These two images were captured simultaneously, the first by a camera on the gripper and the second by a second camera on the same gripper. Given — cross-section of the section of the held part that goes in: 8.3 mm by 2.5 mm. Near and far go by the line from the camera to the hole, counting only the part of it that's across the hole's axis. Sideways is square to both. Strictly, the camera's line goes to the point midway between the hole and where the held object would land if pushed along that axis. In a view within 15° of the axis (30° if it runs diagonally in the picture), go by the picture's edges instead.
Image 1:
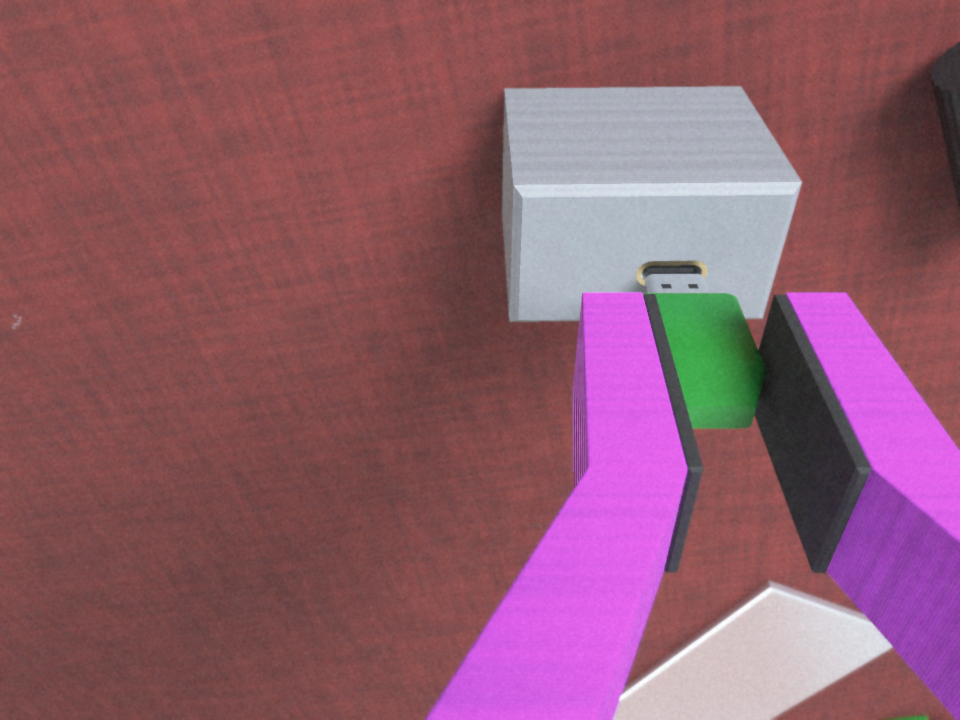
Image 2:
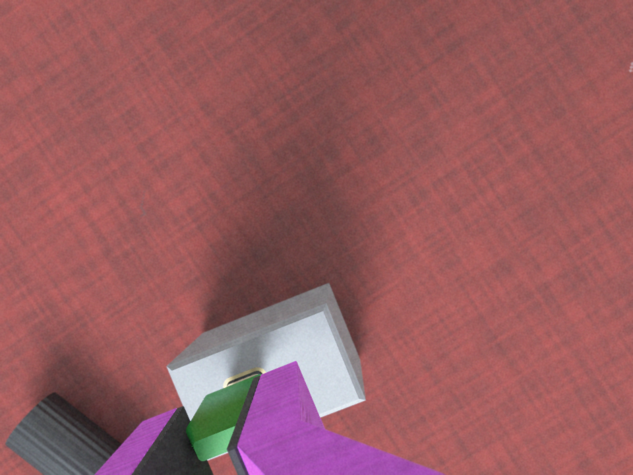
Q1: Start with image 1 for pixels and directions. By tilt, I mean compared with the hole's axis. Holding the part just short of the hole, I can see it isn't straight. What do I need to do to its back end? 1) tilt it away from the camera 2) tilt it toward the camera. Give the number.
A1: 1
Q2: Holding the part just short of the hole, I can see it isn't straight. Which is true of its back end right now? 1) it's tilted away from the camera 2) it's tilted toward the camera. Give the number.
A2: 2
